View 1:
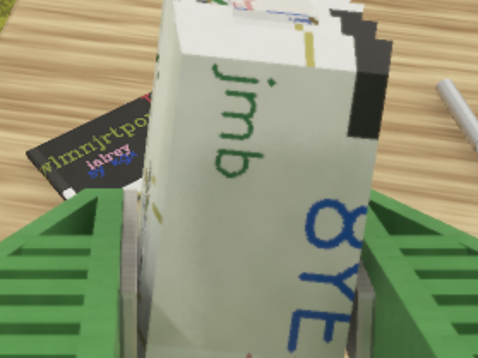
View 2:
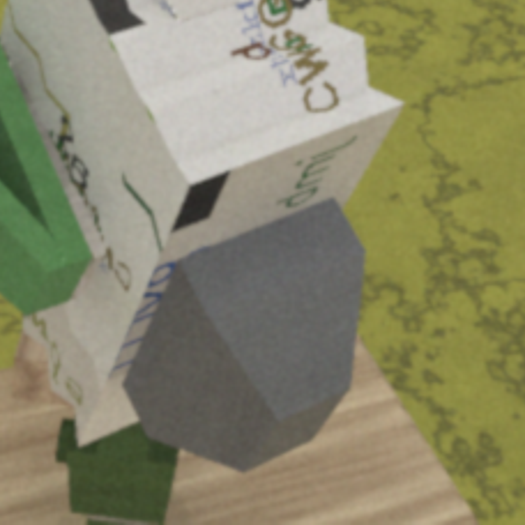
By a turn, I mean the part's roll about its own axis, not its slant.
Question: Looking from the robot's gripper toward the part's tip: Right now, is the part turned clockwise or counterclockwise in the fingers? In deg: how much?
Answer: Clockwise, 6°

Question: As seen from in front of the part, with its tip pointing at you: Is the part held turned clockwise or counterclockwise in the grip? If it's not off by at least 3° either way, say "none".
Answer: Counterclockwise
